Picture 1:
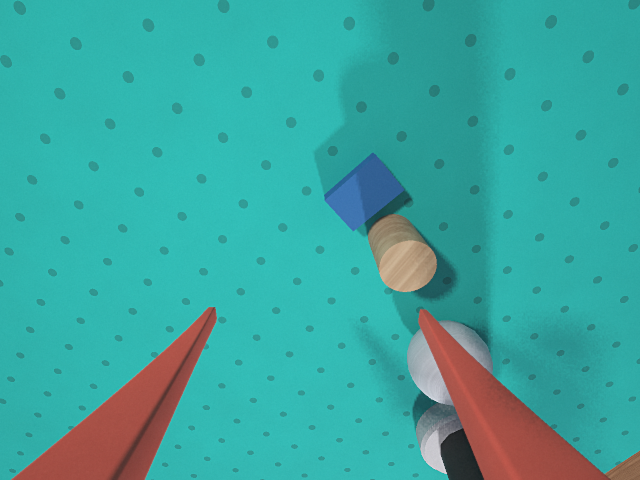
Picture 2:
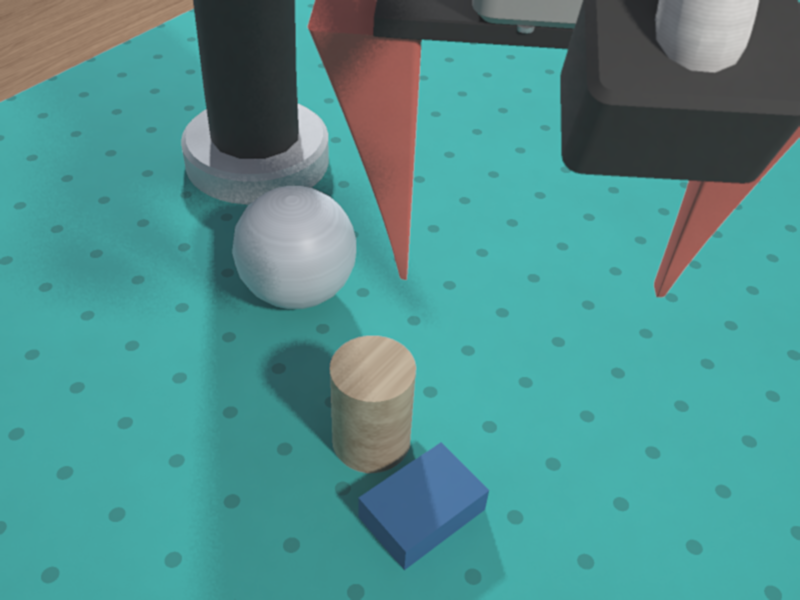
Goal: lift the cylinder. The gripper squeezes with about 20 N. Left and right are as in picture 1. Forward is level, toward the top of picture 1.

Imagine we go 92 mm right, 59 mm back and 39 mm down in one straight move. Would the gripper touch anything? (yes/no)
no
